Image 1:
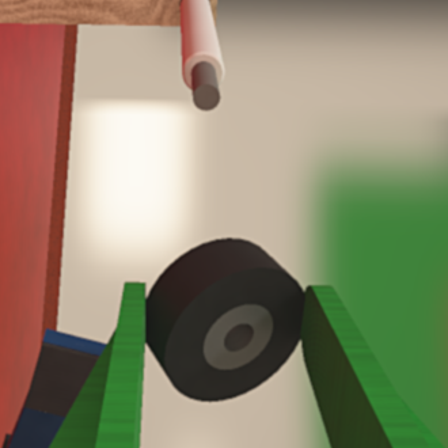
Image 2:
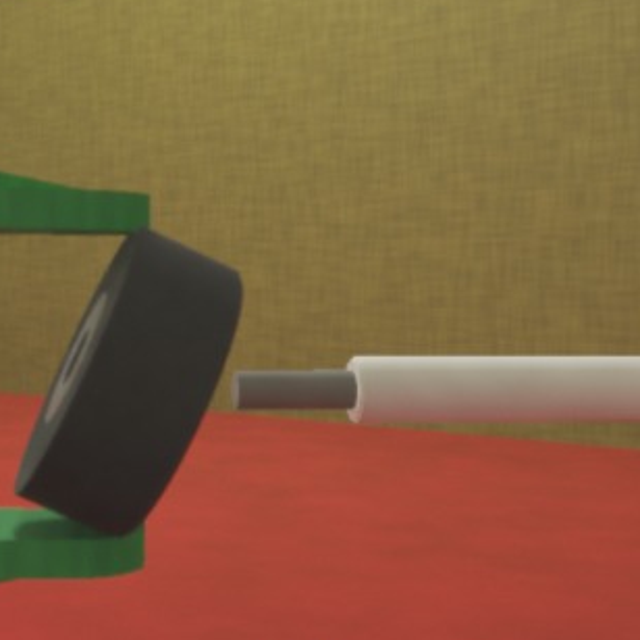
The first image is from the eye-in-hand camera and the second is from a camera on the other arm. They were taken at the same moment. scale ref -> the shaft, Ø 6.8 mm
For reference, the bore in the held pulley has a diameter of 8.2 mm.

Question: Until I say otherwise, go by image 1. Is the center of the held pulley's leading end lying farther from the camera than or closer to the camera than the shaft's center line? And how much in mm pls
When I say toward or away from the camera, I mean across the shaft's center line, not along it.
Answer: farther, 49 mm

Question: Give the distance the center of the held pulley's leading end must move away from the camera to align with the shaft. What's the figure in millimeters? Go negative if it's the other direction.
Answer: -49

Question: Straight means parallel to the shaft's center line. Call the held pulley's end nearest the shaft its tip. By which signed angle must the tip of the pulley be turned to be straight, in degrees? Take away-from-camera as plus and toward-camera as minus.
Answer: +4°

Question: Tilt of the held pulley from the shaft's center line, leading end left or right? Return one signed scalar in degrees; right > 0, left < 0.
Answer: -24

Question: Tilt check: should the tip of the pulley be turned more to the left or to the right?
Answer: right
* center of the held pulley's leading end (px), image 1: (210,302)
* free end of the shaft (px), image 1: (206,97)
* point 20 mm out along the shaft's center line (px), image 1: (210,126)
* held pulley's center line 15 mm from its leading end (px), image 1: (238,337)
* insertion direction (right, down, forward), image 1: [0.01, -0.47, 0.88]
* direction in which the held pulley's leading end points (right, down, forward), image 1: [-0.40, -0.45, 0.80]
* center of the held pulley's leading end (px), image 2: (178,404)
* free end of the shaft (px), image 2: (235,390)
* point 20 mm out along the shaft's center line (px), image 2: (120,390)
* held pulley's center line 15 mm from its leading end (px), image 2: (76,357)
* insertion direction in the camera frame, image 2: [0.99, 0.00, 0.11]
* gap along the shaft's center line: 17 mm
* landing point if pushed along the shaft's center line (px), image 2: (300,403)
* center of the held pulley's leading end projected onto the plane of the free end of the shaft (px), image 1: (207,268)

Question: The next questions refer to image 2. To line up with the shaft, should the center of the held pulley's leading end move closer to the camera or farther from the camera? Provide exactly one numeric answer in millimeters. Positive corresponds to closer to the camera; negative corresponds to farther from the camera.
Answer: -49
